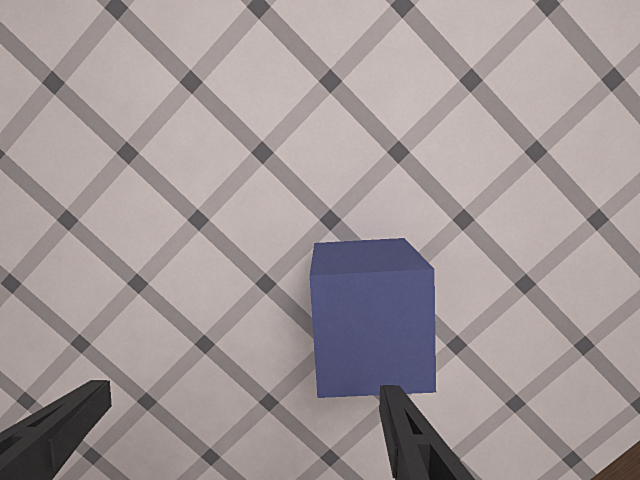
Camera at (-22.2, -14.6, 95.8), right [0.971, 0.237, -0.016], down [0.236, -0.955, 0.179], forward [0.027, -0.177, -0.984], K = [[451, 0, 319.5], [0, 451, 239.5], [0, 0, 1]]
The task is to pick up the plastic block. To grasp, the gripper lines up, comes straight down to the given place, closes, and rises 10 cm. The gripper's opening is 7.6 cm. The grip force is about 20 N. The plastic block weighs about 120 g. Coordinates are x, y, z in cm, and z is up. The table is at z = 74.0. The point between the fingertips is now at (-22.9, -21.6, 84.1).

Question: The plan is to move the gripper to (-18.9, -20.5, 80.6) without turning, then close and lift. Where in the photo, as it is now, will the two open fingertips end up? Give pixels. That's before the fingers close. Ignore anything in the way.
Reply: (271, 342) and (484, 346)

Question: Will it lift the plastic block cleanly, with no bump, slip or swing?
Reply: No.
